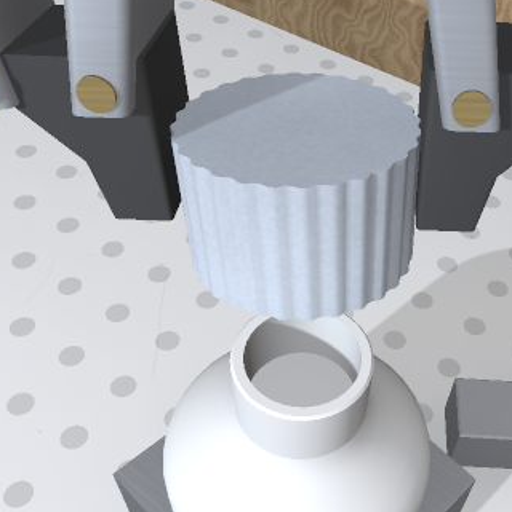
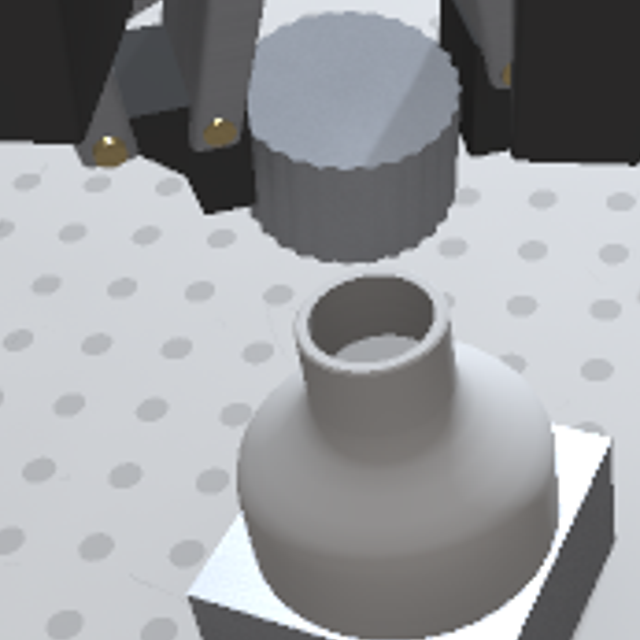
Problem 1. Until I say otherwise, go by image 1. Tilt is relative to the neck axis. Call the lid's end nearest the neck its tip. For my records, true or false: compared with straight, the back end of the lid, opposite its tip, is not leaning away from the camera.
False

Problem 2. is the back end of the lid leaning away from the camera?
yes

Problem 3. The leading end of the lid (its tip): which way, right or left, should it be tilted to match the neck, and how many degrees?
Left, 3°

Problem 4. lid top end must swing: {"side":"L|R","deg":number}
{"side":"R","deg":3}
